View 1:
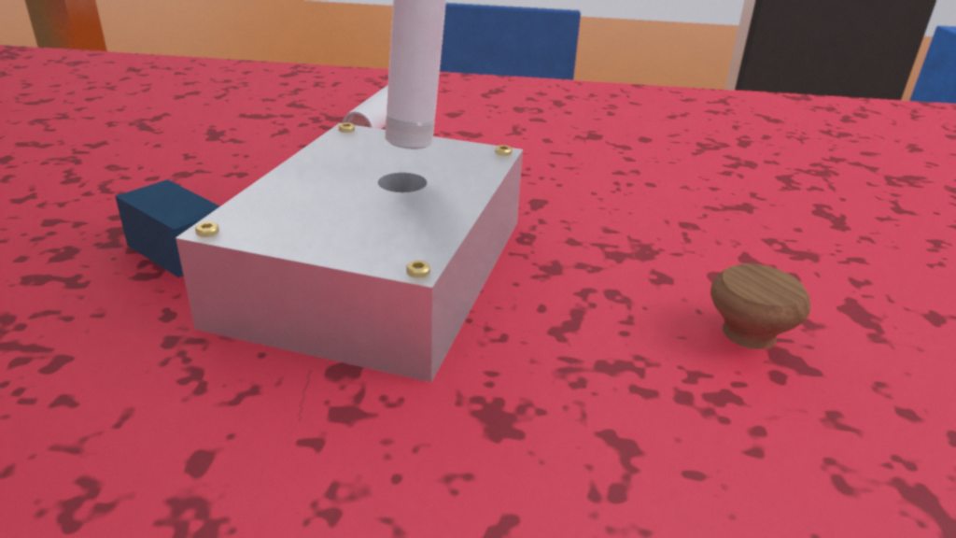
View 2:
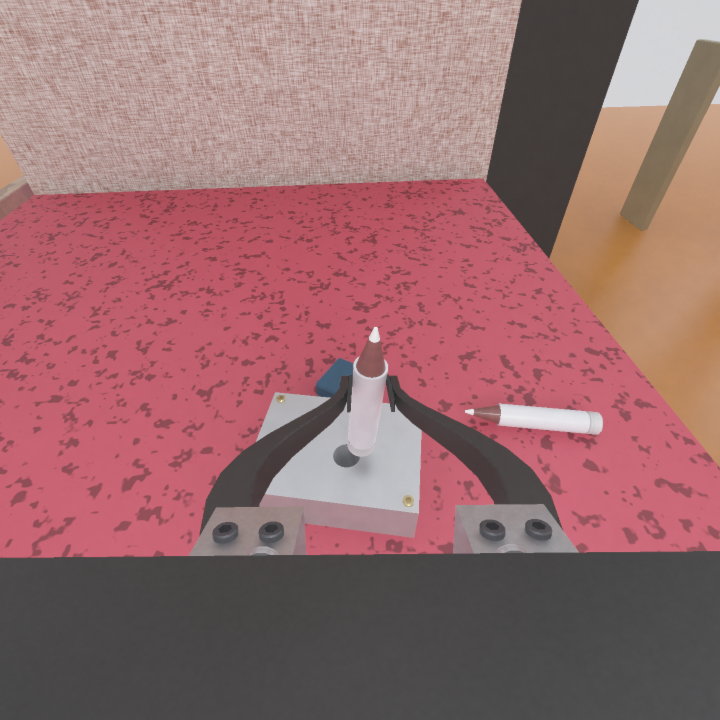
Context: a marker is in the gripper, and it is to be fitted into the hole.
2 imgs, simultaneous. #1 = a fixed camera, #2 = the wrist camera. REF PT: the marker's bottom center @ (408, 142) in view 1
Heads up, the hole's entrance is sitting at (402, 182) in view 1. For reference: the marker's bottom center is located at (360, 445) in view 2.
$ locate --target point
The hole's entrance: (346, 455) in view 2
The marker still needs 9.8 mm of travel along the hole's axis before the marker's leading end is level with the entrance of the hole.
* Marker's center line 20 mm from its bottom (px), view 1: (413, 77)
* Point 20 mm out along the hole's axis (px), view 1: (401, 118)
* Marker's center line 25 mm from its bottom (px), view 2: (364, 419)
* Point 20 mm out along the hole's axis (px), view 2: (345, 433)
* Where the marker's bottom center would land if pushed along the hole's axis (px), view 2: (361, 455)
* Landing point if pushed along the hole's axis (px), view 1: (408, 172)

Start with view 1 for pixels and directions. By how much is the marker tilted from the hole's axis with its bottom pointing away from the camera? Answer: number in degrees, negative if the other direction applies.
-3

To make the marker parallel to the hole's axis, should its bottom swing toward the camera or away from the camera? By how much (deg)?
Away, 3°

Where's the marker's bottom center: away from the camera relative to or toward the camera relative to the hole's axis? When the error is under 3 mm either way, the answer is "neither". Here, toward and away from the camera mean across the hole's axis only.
Away

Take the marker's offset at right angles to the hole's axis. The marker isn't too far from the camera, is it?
Yes, it is.

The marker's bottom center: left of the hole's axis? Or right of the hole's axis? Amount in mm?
Right, 2.0 mm

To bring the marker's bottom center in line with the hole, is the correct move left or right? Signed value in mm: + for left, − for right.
2.0

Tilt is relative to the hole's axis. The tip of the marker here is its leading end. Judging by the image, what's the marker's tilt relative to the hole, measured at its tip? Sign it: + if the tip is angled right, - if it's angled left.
-5°

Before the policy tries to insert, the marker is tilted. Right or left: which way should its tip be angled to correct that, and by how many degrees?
Right, 5 degrees

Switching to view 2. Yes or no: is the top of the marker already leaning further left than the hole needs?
no

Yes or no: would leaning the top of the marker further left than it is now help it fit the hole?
yes
